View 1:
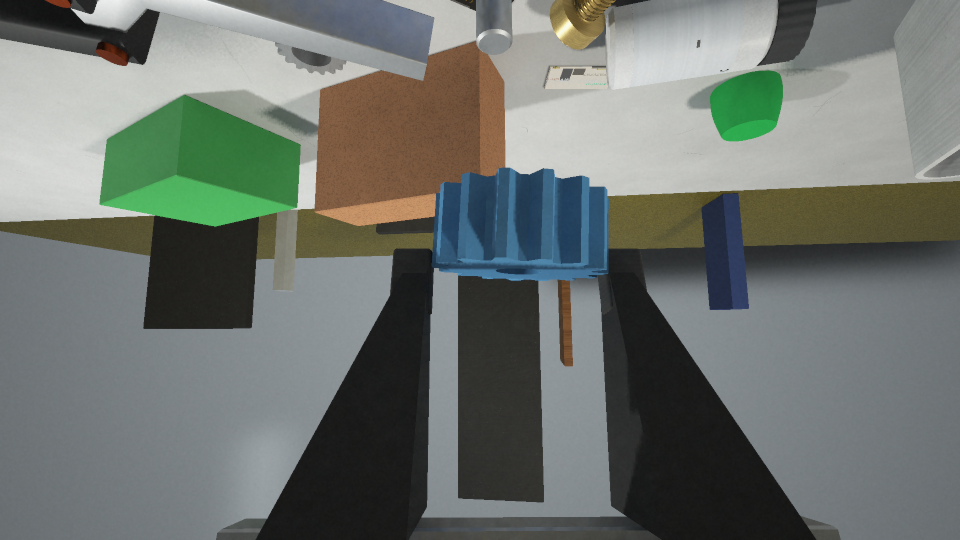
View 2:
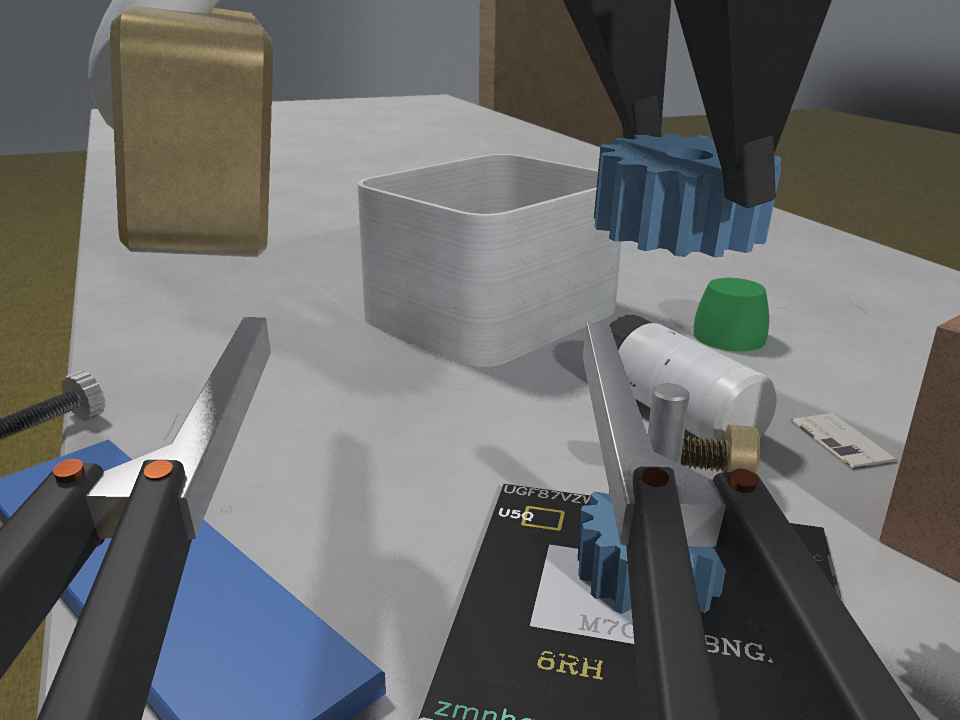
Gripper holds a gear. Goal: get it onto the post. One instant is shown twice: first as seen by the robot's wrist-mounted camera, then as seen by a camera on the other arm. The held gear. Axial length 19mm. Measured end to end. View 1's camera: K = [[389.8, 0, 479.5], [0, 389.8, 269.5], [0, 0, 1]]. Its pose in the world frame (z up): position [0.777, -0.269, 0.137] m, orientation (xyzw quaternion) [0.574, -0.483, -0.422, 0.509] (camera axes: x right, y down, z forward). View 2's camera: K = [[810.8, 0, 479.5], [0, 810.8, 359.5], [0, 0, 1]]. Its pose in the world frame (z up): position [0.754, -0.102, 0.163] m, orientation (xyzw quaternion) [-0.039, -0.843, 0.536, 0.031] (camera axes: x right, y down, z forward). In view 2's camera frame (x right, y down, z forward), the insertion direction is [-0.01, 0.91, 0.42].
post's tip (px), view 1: (494, 44)
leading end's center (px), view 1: (520, 200)
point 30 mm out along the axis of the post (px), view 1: (495, 150)
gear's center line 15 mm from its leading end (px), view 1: (518, 257)
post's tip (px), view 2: (671, 390)
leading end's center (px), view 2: (678, 226)
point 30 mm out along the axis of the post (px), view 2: (684, 284)
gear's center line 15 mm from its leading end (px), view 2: (687, 168)
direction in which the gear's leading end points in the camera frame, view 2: [-0.02, 0.88, 0.47]
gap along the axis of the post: 43 mm
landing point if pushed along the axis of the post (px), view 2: (660, 380)
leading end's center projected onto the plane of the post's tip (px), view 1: (517, 44)
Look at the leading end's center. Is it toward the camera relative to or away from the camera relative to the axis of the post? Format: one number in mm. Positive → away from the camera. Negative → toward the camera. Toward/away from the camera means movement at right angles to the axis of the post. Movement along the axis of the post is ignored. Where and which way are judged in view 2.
5
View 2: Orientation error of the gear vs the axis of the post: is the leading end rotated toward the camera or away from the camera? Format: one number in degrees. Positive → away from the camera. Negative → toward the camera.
2.8
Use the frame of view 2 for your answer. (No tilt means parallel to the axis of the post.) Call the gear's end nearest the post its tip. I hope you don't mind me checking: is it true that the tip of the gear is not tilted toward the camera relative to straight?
Yes
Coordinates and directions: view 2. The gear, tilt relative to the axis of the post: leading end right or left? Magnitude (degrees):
left, 1.5°
